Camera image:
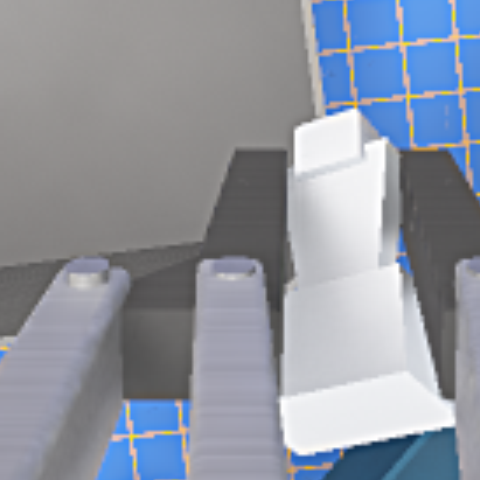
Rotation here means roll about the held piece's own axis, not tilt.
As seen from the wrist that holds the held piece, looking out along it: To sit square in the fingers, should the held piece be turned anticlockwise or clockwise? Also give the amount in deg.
Clockwise, 29 deg

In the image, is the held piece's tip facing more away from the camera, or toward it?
Away
